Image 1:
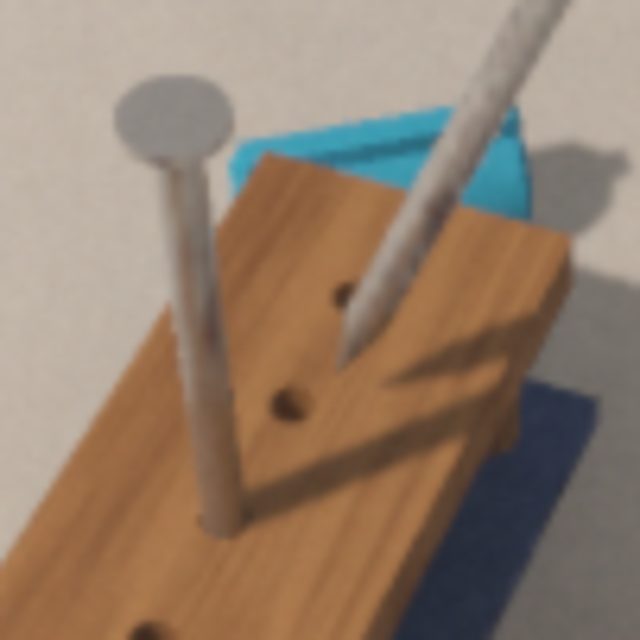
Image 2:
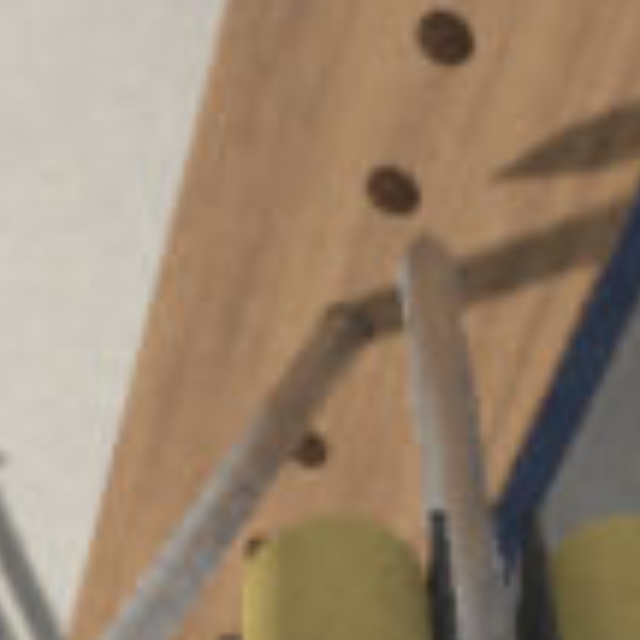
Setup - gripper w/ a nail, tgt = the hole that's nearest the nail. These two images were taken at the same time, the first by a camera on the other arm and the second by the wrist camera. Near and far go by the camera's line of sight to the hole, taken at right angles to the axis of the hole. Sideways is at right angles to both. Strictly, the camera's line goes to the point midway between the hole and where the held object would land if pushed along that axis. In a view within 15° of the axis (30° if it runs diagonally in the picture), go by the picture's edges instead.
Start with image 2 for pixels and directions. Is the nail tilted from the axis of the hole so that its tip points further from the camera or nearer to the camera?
further
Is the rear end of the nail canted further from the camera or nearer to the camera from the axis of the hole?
nearer
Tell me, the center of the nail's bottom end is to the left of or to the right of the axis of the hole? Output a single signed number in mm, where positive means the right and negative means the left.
3
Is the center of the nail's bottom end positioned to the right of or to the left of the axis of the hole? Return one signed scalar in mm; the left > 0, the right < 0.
-3
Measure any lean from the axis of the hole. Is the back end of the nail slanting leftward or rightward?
It slants rightward.
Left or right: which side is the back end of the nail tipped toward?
Right
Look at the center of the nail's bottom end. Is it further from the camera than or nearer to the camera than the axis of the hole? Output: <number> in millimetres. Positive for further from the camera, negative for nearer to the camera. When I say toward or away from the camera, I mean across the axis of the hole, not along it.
-2
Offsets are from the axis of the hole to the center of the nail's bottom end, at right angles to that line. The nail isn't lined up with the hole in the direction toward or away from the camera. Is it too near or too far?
Too near
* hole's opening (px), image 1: (292, 405)
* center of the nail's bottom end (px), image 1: (337, 371)
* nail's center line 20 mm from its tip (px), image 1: (436, 193)
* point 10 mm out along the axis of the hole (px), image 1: (285, 327)
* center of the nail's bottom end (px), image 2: (424, 232)
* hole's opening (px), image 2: (393, 191)
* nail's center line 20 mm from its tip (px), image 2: (440, 366)
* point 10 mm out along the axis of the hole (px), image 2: (336, 272)
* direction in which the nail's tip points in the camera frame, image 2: [0.00, -0.57, 0.82]
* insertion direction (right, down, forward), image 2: [0.41, -0.67, 0.62]
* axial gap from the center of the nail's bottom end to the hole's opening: 4 mm
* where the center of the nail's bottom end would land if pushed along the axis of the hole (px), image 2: (447, 198)
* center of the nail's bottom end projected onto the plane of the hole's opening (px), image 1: (339, 404)
